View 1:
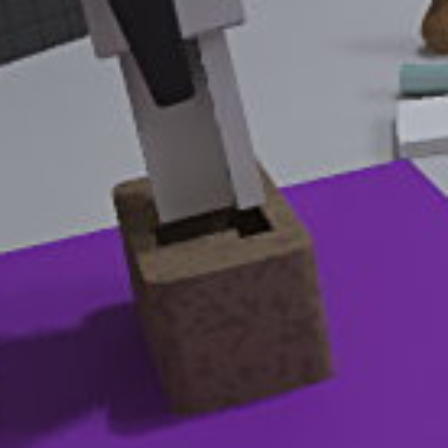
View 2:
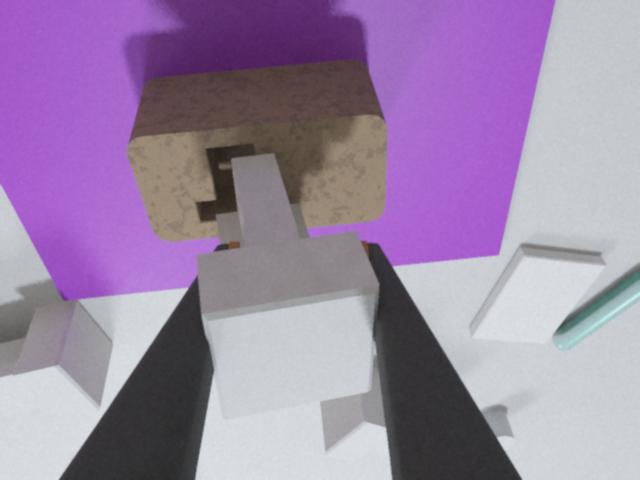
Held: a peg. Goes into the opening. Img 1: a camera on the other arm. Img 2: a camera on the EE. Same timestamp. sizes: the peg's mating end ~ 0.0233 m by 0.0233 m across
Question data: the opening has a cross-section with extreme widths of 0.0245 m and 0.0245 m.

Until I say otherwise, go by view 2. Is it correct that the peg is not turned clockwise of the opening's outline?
No
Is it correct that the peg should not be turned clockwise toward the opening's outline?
Yes
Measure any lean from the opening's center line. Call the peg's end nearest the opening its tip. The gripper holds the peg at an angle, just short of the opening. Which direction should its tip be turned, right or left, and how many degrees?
Right, 7 degrees
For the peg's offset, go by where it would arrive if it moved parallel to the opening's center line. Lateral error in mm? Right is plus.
5.3 mm
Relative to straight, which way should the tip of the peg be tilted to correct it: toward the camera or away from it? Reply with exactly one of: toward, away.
toward
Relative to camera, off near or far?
Far
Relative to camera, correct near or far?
Near
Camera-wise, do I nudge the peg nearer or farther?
nearer
